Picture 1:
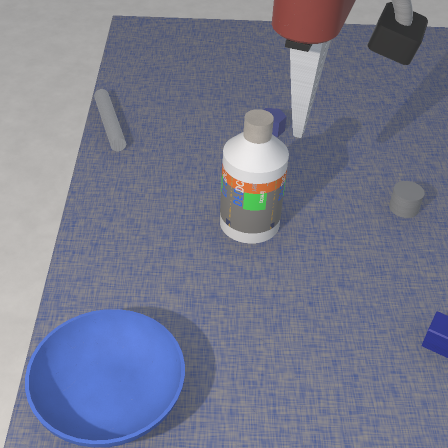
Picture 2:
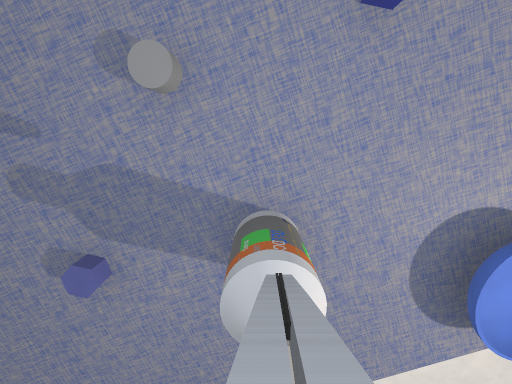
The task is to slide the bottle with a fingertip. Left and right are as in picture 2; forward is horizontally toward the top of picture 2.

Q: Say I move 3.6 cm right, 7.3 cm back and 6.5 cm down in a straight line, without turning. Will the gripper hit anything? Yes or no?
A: Yes
